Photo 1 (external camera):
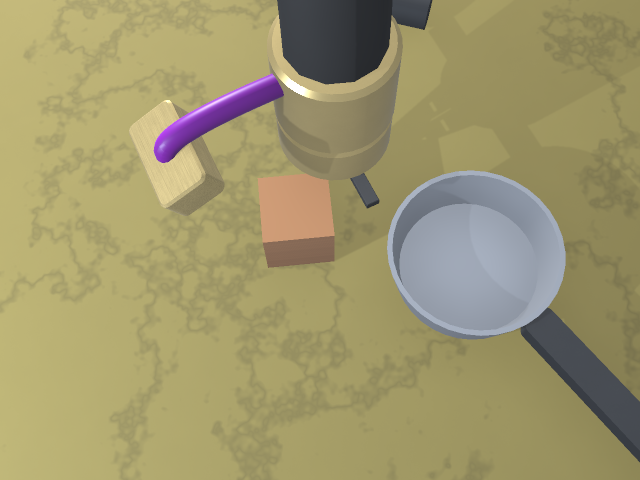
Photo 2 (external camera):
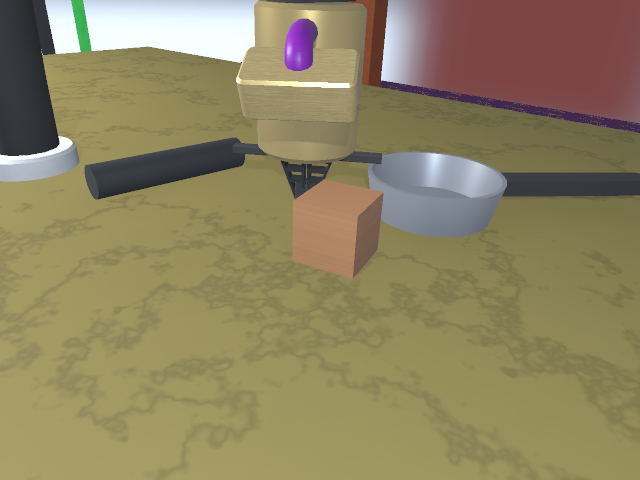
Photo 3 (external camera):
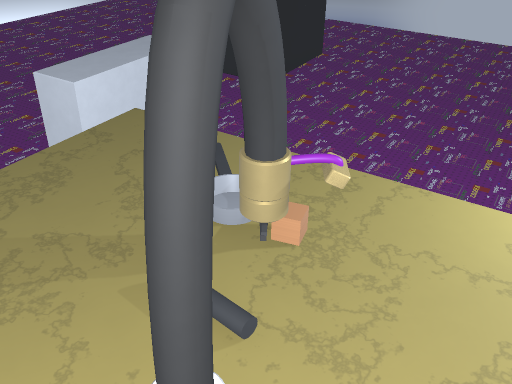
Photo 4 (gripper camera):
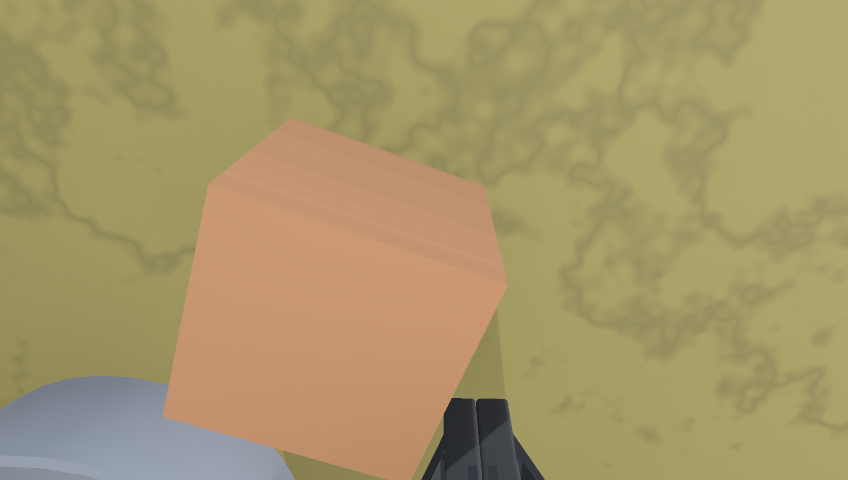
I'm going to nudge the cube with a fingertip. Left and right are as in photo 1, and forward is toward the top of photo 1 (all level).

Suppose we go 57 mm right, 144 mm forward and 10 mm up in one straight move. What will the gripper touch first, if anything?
The rod
